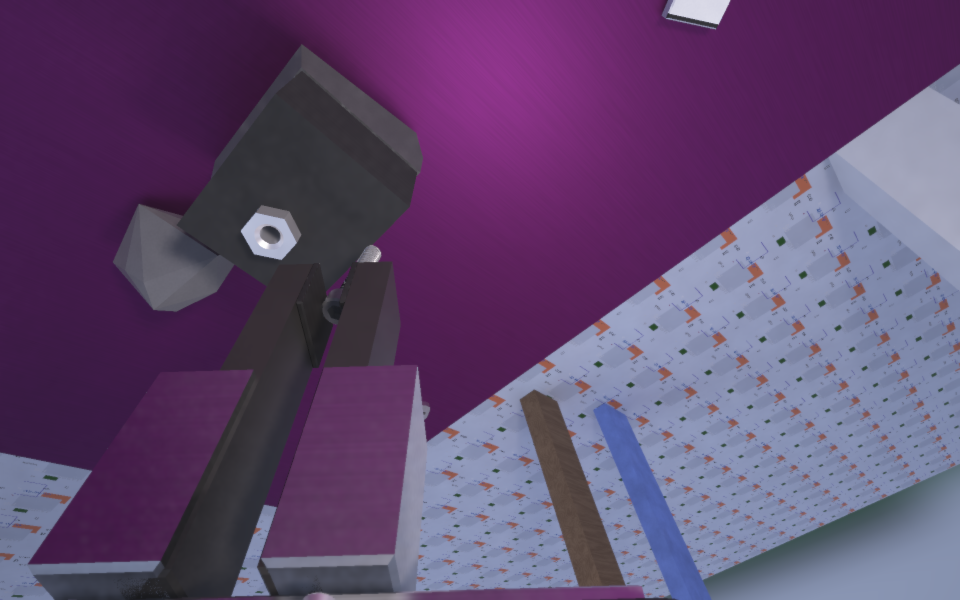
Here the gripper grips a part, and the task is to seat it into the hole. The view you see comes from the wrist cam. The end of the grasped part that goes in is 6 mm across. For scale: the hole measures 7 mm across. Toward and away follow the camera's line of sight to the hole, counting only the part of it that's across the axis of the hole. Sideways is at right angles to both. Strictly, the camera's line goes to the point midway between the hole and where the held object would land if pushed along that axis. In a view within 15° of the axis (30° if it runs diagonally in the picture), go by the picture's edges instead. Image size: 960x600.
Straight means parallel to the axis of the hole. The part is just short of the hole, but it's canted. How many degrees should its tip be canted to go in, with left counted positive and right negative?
+7°
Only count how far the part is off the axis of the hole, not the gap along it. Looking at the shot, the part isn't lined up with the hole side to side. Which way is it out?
Right
